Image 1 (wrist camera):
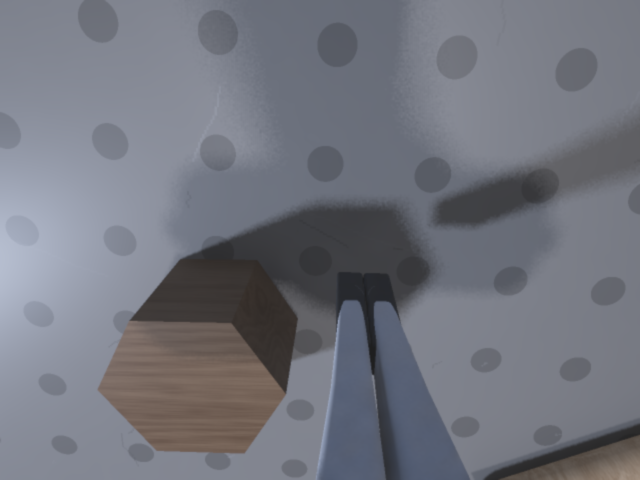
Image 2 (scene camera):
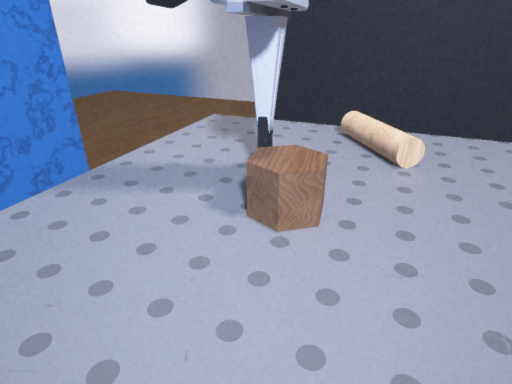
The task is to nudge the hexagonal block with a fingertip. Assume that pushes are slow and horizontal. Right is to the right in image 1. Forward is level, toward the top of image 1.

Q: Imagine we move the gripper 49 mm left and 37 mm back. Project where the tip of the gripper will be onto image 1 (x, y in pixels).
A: (219, 376)

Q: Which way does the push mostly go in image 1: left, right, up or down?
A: left

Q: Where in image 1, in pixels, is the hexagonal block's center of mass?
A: (210, 349)

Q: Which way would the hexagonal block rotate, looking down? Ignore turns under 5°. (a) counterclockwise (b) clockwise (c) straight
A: b

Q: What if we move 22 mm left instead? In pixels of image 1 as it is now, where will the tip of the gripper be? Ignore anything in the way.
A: (292, 284)
